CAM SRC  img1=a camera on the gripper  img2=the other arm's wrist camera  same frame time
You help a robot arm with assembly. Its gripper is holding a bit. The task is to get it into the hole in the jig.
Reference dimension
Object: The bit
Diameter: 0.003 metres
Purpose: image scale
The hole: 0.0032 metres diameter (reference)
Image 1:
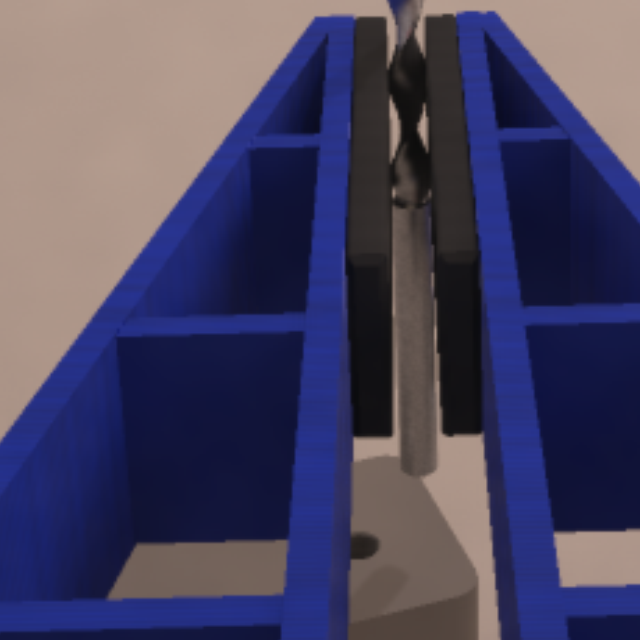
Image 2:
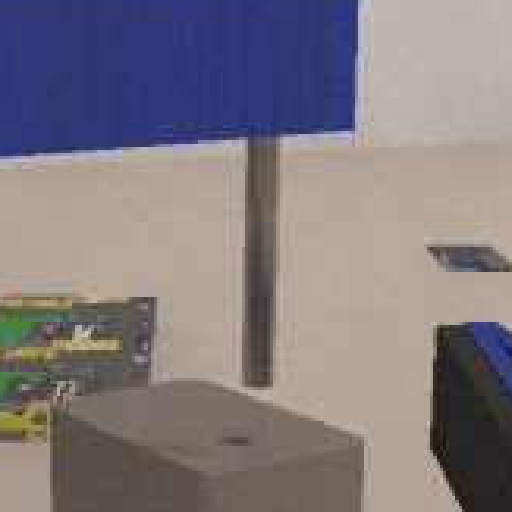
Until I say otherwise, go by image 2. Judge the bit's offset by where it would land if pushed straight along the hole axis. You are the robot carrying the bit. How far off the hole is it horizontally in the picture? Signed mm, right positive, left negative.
+2.1 mm
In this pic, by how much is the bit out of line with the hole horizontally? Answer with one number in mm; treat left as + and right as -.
-2.1 mm
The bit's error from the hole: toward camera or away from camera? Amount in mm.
Toward camera, 4.6 mm.
